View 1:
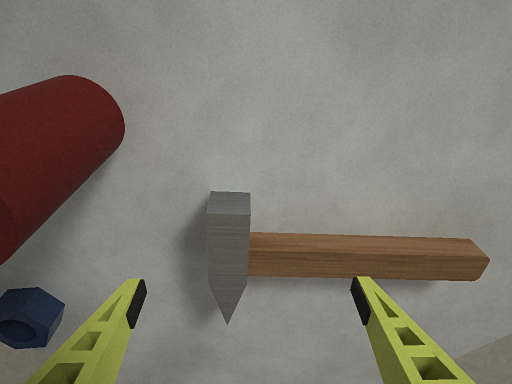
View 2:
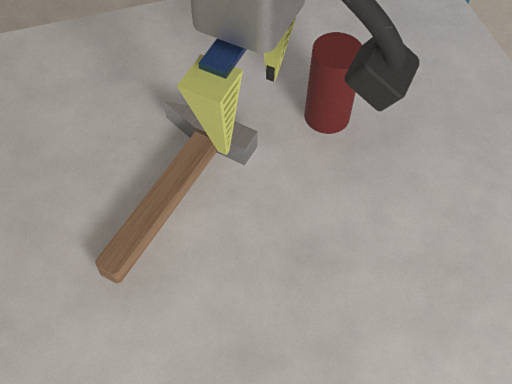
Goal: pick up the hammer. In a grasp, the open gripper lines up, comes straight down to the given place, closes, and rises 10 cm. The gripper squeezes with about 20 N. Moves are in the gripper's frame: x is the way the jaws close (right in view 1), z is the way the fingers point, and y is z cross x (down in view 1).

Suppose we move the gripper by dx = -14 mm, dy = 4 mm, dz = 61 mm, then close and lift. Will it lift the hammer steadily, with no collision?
Yes.

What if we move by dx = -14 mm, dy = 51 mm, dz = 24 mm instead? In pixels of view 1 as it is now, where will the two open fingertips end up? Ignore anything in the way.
(149, 319) and (294, 317)
